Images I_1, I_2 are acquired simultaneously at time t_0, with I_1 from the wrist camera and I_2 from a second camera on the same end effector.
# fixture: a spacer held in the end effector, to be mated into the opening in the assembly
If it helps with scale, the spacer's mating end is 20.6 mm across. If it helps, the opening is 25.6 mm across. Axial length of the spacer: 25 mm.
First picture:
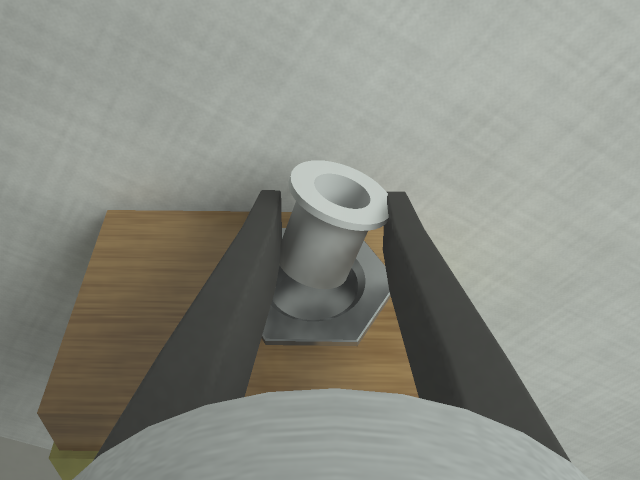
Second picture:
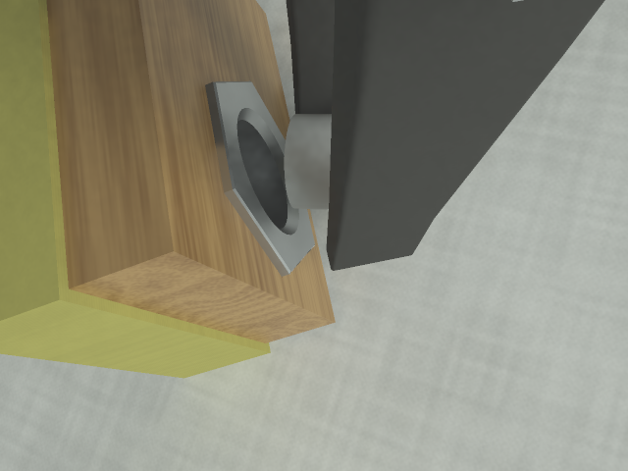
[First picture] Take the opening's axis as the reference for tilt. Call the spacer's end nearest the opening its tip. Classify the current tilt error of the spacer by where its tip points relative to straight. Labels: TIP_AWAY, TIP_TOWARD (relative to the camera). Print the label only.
TIP_TOWARD
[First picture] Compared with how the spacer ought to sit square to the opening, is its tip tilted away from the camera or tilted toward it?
Toward it
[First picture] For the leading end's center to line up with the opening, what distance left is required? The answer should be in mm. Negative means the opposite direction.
-0.2
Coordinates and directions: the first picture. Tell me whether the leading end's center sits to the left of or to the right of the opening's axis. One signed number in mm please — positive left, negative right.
0.2
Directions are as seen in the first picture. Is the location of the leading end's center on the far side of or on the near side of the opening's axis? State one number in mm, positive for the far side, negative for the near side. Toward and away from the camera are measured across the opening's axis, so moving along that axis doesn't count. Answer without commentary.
0.4
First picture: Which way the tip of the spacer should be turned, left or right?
It should be turned to the right.
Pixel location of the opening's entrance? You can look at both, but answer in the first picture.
(313, 279)
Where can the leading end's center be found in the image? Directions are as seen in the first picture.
(312, 263)
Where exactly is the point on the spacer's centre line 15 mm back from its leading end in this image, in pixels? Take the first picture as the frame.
(329, 221)
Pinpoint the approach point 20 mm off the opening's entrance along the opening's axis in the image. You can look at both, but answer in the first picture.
(312, 230)
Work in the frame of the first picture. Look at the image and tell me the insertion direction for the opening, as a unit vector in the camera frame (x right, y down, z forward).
[0.00, 0.70, 0.72]
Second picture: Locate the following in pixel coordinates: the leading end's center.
(296, 161)
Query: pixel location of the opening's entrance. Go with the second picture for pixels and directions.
(270, 171)
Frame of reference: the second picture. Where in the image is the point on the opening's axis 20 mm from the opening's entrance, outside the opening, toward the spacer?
(353, 139)
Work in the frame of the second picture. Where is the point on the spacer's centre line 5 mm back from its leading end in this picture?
(318, 162)
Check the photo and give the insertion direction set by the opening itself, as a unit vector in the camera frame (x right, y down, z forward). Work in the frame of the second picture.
[-0.91, 0.31, 0.28]
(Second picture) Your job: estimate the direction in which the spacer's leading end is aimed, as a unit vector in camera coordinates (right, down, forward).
[-0.98, -0.04, 0.22]
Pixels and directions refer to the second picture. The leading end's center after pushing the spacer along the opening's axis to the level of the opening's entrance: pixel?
(270, 171)
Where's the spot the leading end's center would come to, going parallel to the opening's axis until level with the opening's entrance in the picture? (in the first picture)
(312, 278)
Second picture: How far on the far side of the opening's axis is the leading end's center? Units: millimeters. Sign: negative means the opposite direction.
0.5
